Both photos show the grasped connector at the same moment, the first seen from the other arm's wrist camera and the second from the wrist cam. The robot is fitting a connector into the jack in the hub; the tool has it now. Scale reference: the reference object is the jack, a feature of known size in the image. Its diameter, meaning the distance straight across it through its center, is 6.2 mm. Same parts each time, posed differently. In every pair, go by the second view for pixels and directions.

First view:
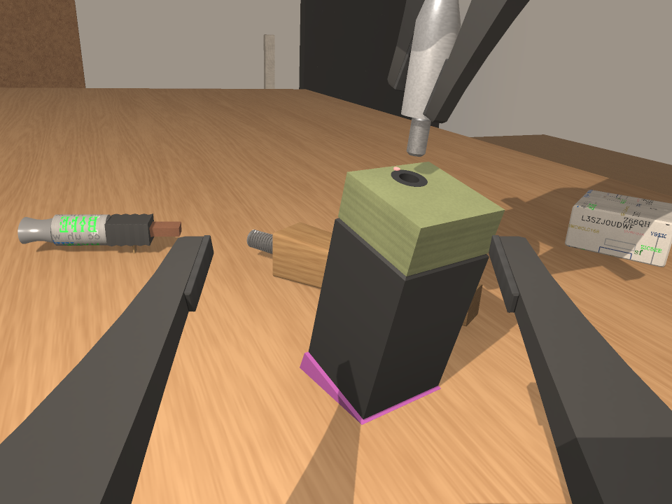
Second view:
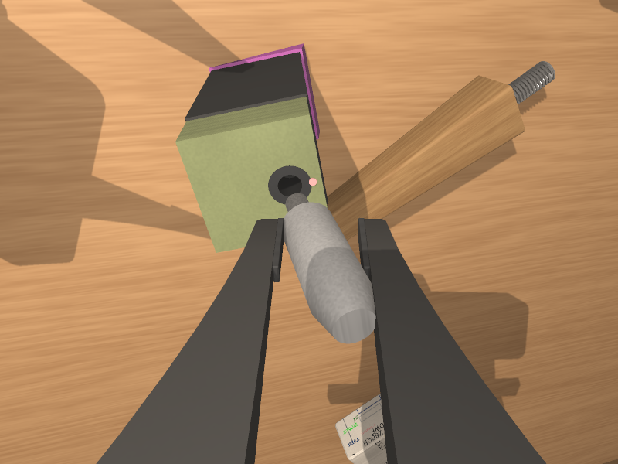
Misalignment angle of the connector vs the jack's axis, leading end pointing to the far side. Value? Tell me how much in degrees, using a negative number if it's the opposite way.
-2.1

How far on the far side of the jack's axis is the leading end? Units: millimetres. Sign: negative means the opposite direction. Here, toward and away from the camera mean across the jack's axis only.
+0.9
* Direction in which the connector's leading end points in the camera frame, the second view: [-0.25, -0.54, 0.80]

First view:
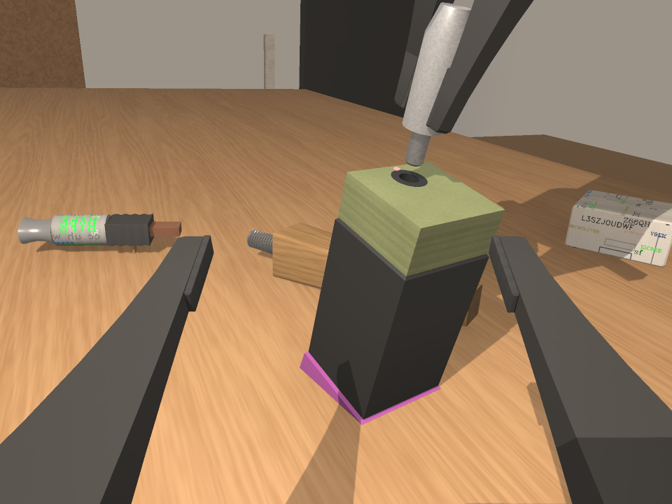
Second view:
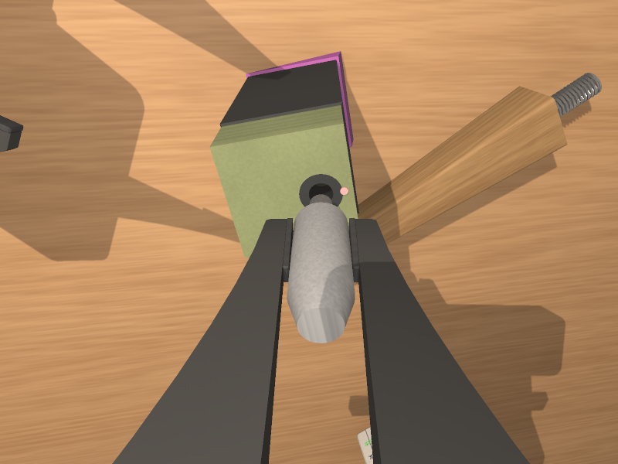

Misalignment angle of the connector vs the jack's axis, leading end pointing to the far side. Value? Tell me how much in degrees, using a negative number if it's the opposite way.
0.0

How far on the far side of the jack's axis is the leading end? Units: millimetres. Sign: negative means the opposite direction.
0.0
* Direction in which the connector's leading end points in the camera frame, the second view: [0.02, -0.52, 0.85]

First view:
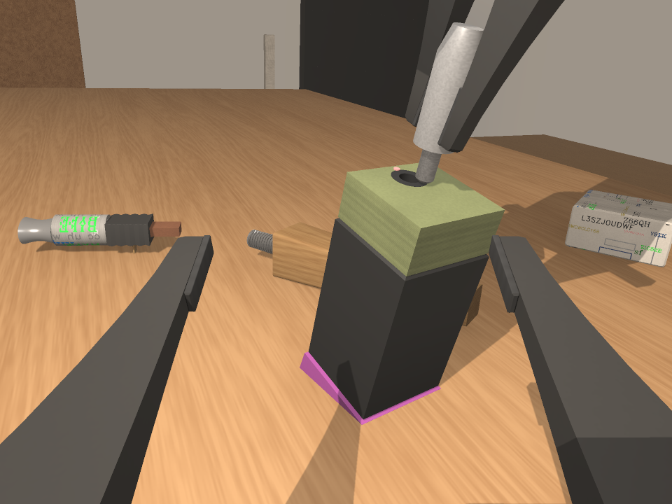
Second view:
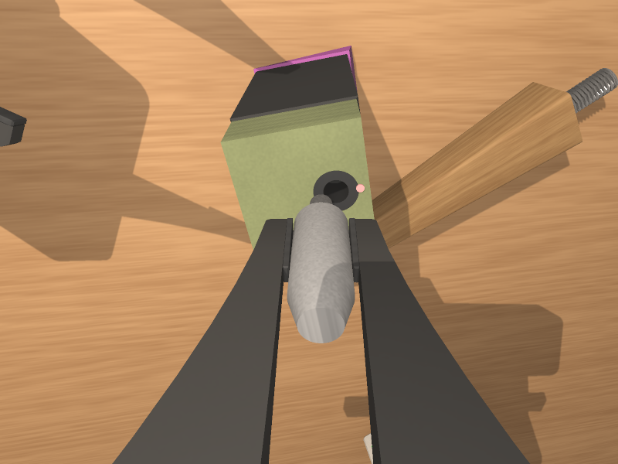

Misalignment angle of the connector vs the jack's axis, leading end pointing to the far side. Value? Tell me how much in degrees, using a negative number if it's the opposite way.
0.0

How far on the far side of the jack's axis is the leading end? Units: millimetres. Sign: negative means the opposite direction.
+2.4
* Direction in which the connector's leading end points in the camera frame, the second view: [0.02, -0.52, 0.85]
